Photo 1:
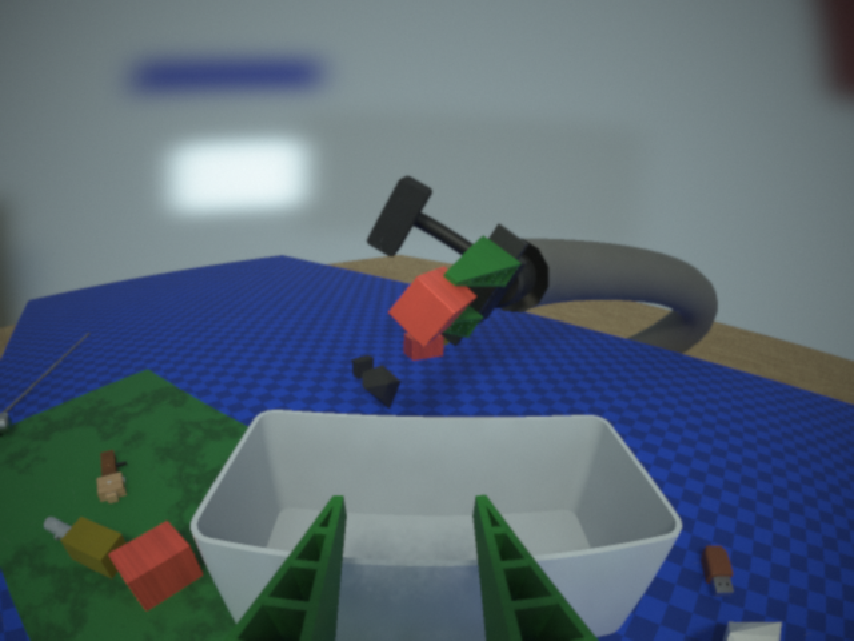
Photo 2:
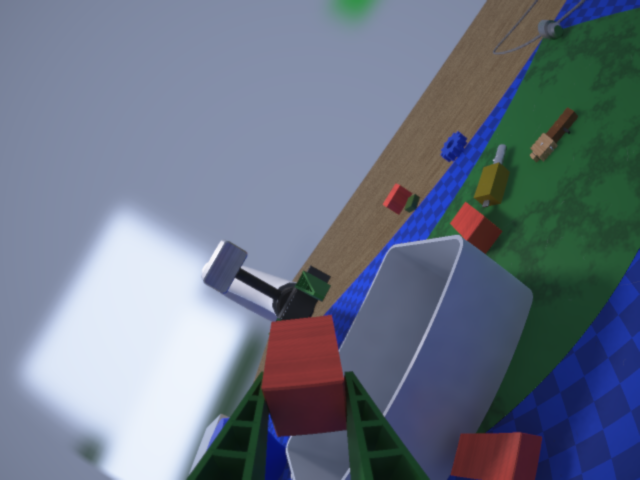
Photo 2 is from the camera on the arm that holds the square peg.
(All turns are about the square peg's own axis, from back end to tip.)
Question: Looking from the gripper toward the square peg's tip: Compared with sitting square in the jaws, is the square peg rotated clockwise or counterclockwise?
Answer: Counterclockwise
